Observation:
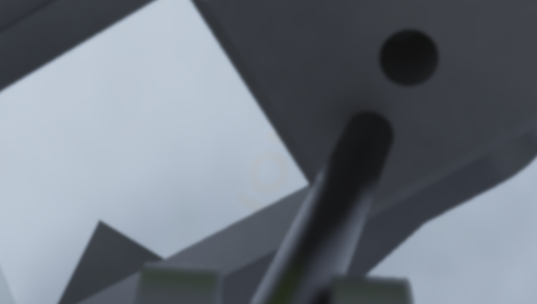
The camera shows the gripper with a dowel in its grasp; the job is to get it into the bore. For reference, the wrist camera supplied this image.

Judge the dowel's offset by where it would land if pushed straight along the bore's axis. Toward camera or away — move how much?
5.4 mm toward the camera.

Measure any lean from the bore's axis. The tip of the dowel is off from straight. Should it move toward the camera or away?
toward

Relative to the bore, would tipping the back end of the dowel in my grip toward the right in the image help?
Yes

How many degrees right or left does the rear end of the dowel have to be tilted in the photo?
10° right.

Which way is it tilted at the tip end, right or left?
right

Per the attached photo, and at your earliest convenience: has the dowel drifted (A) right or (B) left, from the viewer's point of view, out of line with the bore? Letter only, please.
B

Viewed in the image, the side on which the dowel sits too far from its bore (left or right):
Left

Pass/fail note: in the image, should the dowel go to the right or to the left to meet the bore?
To the right
